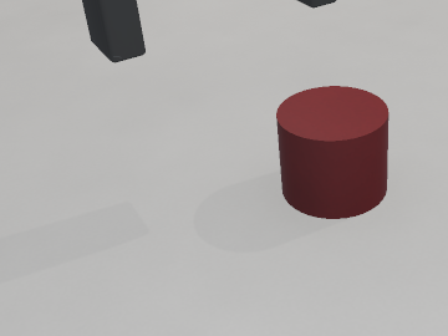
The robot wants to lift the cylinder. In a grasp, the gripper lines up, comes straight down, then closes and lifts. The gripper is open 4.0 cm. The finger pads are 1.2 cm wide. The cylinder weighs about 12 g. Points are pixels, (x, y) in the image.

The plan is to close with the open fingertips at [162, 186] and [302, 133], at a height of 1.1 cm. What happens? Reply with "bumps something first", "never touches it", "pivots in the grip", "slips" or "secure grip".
bumps something first
